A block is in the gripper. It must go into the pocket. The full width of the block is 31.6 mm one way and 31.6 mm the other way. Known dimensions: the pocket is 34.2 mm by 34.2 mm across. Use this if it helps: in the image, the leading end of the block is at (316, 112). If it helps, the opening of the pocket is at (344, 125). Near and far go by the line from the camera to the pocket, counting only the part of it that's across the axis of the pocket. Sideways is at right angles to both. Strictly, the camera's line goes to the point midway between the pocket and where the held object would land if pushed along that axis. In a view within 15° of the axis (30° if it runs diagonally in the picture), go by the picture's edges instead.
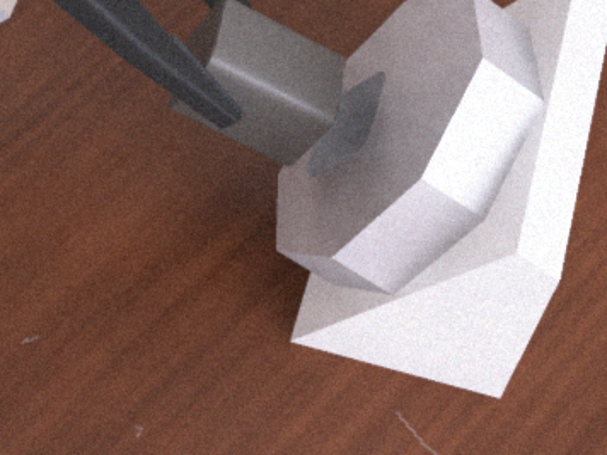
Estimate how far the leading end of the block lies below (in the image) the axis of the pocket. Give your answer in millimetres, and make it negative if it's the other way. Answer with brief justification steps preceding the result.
Leading end at (316, 112), pocket at (344, 125)
Gap along the axis ≈ 10.6 mm
Pushed straight in, it lands at (341, 128)
Its miss has a component of 5.0 px toward the bottom of the picture
Scale that way ≈ 3.05 px/mm
Offset = 5.0 / 3.05 = 1.6 mm
Final answer: 1.6
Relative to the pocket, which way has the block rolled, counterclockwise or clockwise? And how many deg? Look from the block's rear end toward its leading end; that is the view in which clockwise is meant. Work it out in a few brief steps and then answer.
Across its leading end, its midline runs from (292, 137) to (341, 87)
Matched to the pocket, that would run from (294, 131) to (340, 93)
So it's rolled about 10° counterclockwise
Final answer: counterclockwise, 10°
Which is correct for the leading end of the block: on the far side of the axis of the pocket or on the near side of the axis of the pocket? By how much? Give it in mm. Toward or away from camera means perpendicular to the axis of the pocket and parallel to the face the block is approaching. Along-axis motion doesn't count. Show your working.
Leading end at (316, 112), pocket at (344, 125)
Gap along the axis ≈ 10.6 mm
Pushed straight in, it lands at (341, 128)
Its miss has a component of 0.9 px to the far side
Scale that way ≈ 1.19 px/mm
Offset = 0.9 / 1.19 = 0.8 mm
Final answer: far side, 0.8 mm
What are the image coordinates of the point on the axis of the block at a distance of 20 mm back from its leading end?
(264, 86)
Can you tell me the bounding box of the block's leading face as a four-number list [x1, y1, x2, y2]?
[287, 53, 346, 170]
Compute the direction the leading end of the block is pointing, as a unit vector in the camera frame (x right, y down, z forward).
[0.88, 0.40, 0.26]
